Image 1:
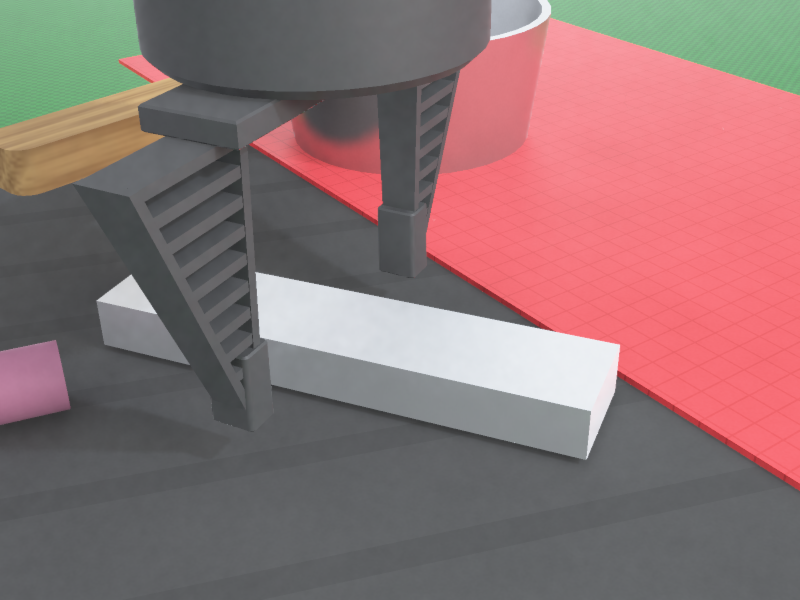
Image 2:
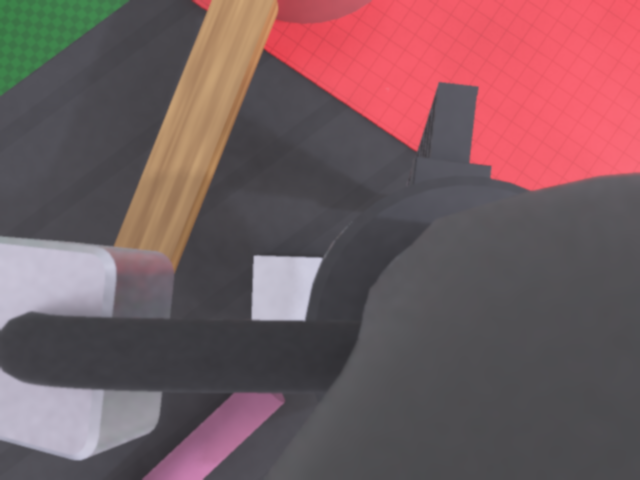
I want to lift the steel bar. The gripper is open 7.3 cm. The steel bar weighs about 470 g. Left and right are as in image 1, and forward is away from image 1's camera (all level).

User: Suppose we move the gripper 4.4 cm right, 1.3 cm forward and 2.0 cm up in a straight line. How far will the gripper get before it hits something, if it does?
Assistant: All the way
